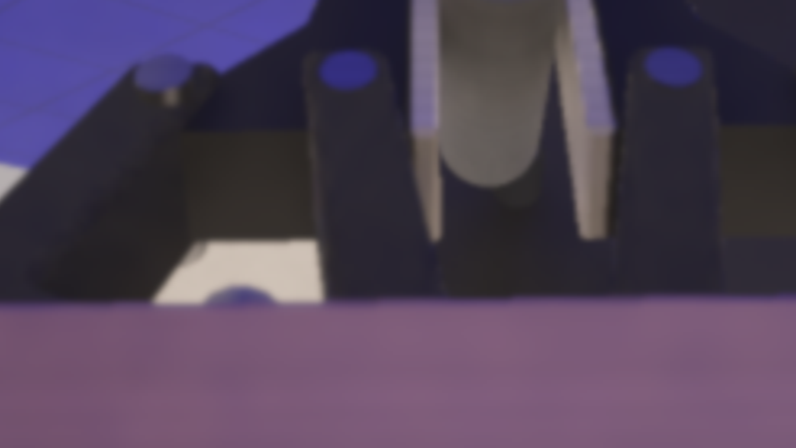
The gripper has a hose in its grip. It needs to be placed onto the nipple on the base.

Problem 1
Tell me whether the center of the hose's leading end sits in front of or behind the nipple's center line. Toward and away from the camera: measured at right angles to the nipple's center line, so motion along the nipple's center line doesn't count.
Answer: in front

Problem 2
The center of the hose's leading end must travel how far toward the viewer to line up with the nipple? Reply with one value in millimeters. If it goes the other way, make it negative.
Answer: -1.8

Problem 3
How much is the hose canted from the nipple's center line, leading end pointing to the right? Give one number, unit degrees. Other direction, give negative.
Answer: -2.6

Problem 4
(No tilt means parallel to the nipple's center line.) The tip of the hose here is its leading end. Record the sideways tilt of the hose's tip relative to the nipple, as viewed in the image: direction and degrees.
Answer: Left, 2.6°

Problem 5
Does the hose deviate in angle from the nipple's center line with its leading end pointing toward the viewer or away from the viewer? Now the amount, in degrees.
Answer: toward, 2.2°

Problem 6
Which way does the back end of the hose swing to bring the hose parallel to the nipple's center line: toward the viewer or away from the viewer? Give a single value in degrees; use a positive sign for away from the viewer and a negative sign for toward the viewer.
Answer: -2.2

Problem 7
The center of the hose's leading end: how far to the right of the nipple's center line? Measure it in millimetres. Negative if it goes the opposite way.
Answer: -3.5

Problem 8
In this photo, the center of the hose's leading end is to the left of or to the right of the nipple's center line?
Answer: left

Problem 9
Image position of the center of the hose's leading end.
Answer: (488, 134)

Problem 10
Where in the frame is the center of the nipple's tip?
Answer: (517, 146)

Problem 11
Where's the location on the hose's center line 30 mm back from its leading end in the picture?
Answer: (496, 32)

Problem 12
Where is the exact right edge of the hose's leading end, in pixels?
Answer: (538, 135)

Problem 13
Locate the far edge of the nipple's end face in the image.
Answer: (516, 124)

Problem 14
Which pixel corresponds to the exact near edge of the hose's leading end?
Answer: (489, 186)

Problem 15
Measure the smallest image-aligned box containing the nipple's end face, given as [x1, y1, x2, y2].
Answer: [494, 124, 539, 169]

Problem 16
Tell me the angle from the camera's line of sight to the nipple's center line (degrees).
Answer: 16.2°

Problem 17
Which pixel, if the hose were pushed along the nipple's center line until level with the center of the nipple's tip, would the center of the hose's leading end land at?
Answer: (489, 161)

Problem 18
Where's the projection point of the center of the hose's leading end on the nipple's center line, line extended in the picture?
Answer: (517, 119)
